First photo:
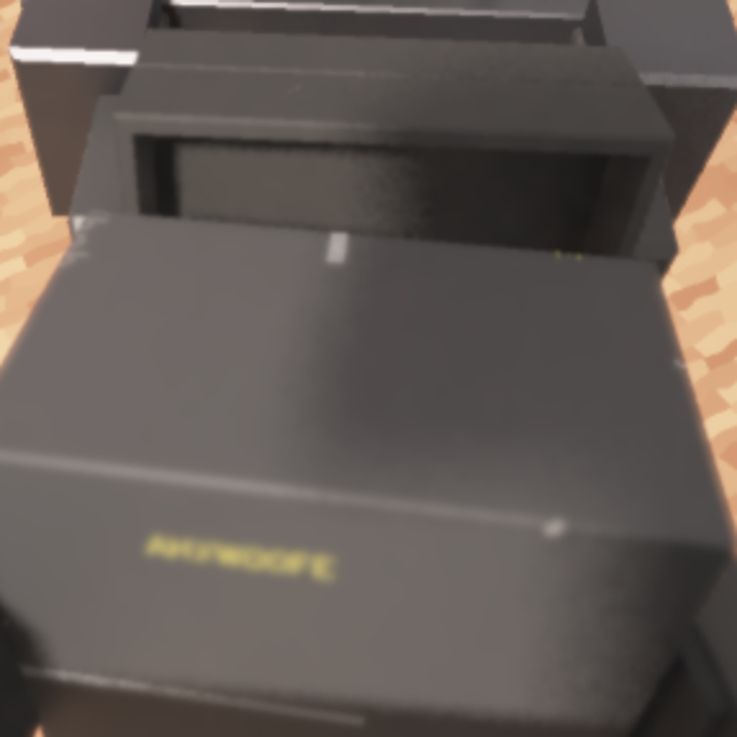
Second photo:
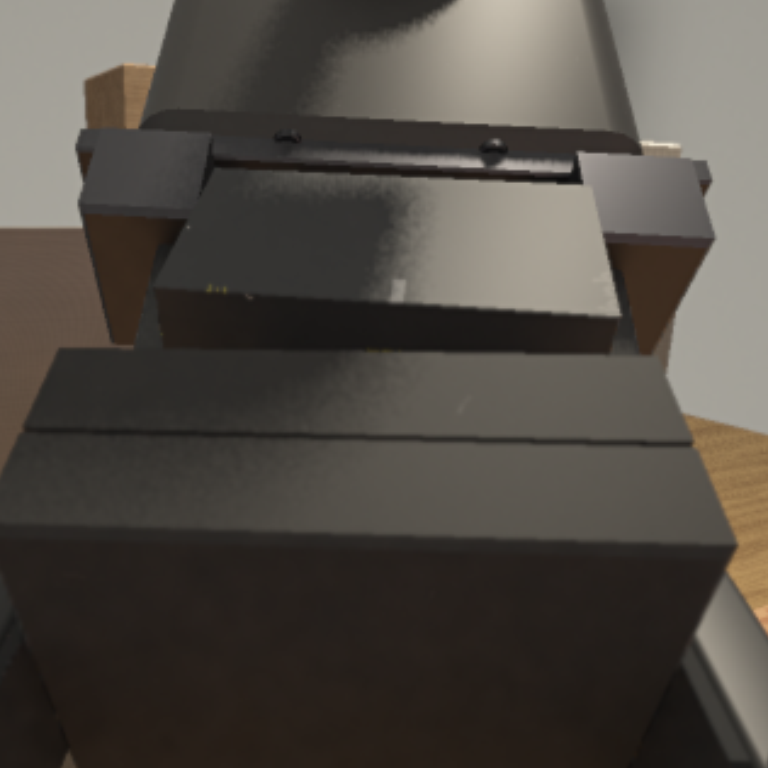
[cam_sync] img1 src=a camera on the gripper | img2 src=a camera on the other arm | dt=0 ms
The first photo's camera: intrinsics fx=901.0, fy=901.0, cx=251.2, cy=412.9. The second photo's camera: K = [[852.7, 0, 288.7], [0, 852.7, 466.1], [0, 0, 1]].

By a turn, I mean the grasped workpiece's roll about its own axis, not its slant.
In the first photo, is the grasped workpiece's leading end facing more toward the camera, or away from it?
away
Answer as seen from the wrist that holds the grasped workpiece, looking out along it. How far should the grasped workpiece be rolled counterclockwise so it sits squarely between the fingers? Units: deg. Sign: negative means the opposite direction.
+2.7
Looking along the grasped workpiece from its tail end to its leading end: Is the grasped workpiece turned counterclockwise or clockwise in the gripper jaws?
clockwise
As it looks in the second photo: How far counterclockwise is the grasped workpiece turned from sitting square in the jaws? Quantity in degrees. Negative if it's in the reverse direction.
+2.7
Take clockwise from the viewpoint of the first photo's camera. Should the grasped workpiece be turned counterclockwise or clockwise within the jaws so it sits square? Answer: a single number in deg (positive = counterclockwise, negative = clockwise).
+2.7
